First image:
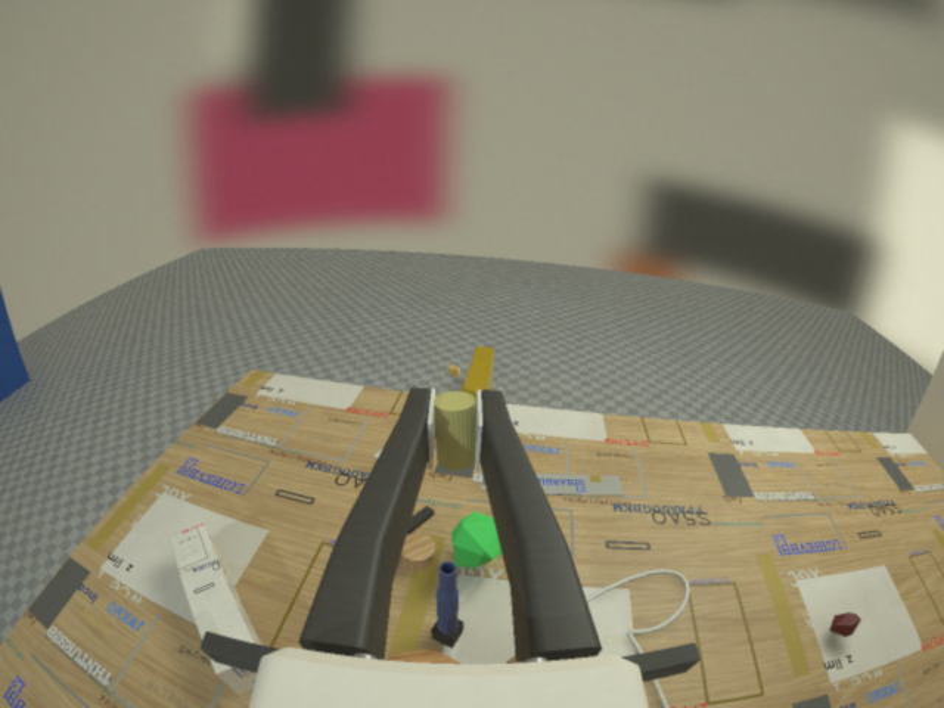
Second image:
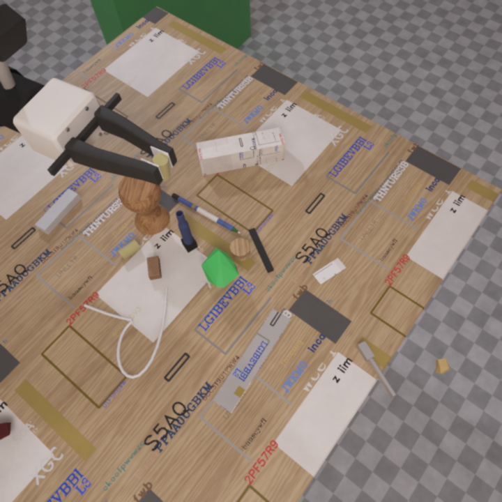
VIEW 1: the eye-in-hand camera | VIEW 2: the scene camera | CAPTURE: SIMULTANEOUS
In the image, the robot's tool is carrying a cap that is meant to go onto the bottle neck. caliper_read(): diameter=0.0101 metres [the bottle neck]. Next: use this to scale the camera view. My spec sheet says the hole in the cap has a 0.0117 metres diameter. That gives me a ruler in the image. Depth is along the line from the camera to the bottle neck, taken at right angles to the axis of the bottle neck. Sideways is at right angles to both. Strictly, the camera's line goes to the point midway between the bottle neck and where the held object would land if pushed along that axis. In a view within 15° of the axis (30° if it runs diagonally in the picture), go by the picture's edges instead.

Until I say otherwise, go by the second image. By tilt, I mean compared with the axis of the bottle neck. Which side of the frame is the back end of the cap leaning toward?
Right

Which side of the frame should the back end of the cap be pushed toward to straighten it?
Left

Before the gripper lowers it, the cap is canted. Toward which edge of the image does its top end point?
Right

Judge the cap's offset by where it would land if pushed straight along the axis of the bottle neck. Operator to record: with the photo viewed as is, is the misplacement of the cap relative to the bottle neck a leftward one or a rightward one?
Leftward

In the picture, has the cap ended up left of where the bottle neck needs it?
Yes

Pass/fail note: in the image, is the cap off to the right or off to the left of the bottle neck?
Off to the left
